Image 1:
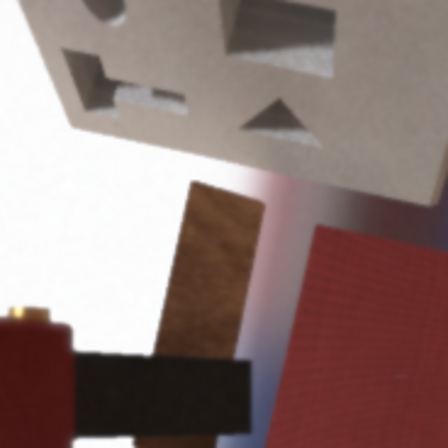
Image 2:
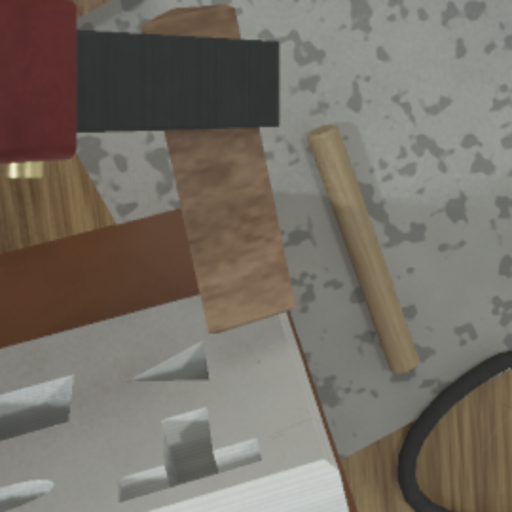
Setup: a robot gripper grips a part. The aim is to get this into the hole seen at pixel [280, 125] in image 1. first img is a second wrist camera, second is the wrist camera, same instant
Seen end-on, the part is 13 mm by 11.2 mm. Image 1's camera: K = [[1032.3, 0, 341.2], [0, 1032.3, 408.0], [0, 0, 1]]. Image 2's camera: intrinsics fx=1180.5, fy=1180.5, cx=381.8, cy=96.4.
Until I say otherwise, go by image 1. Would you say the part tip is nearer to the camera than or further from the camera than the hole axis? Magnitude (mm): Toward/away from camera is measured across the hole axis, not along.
12.7 mm further

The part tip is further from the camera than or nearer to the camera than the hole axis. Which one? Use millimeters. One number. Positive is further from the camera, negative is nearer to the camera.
12.7

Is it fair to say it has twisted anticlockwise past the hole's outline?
Yes

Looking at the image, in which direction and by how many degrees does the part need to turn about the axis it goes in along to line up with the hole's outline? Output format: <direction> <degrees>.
clockwise 40

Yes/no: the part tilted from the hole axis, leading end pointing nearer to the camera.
yes

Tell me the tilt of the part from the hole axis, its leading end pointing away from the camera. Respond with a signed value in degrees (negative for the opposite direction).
-2

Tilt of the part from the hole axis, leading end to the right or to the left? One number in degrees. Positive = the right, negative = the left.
-3

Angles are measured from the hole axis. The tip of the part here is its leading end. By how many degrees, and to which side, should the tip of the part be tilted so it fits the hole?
3° to the right

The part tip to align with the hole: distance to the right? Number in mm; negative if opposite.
6.0
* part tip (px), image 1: (223, 196)
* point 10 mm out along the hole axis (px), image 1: (265, 182)
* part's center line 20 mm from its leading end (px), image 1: (198, 309)
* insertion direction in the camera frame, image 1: [0.21, -0.95, 0.25]
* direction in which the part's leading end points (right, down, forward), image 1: [0.17, -0.96, 0.21]
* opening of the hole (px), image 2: (179, 366)
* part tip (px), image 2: (246, 316)
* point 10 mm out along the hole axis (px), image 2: (163, 307)
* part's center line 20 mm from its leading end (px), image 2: (219, 185)
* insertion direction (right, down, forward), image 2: [0.20, 0.95, 0.25]
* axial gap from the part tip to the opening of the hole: 8.5 mm
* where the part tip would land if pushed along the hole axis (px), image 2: (259, 368)
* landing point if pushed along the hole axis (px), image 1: (235, 150)
